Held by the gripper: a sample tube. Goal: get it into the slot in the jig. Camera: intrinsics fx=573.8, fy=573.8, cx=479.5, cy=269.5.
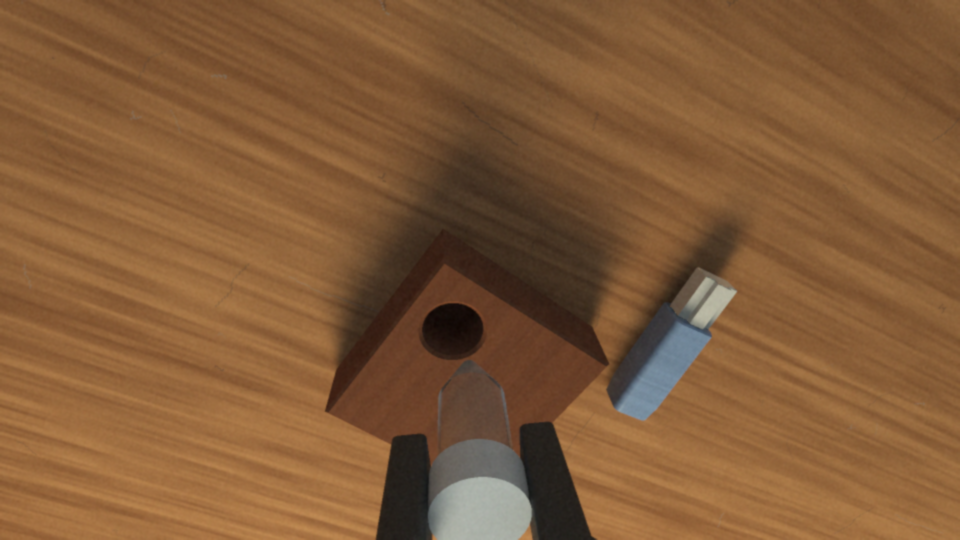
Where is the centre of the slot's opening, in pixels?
x=452, y=331
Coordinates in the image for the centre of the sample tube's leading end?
x=469, y=366
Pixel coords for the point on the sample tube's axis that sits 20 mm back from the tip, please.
x=472, y=417
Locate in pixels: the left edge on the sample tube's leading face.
x=461, y=366
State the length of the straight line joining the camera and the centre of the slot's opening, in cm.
15.9 cm
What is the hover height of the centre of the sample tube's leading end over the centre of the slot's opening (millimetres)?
15.1
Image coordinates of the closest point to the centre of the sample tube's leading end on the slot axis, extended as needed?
x=454, y=363
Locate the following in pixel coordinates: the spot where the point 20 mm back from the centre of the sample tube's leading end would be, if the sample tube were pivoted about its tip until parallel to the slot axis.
x=473, y=419
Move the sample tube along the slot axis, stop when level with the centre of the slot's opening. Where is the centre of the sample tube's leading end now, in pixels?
x=466, y=334
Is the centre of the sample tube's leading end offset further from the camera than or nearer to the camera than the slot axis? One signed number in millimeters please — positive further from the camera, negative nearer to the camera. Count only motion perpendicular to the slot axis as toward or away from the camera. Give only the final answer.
1.2
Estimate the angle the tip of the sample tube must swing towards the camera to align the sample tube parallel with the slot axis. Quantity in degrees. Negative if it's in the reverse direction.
1
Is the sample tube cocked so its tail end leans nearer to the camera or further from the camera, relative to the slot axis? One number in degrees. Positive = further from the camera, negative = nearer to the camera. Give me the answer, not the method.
-1
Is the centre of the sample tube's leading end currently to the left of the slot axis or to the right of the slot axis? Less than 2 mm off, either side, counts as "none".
Right
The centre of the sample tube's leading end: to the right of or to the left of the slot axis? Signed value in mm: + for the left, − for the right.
-3.6
